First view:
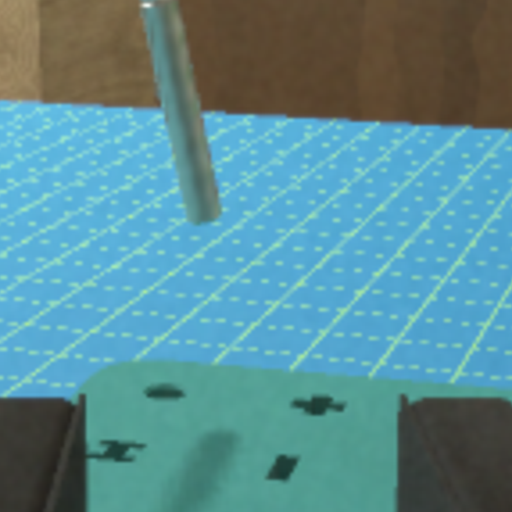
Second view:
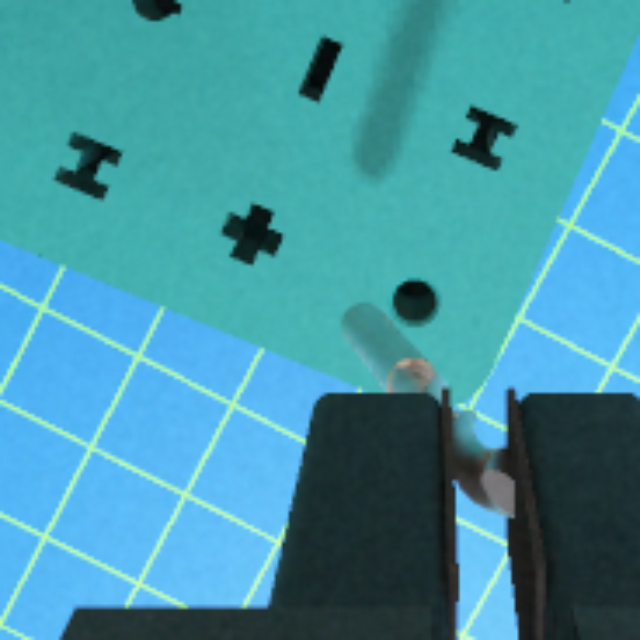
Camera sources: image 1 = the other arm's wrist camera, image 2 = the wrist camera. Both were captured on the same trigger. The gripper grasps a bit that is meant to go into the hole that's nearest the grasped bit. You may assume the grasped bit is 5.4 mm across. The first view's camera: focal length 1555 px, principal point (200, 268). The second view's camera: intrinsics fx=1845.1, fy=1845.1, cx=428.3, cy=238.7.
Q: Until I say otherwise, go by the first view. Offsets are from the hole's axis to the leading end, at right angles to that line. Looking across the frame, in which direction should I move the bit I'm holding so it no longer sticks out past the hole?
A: To the left.

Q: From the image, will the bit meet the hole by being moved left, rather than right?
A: Yes

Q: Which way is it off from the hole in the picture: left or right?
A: Right

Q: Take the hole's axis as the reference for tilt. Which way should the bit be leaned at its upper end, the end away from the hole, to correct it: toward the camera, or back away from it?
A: Back away from it

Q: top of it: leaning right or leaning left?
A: left

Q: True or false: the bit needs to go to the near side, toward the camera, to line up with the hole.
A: False
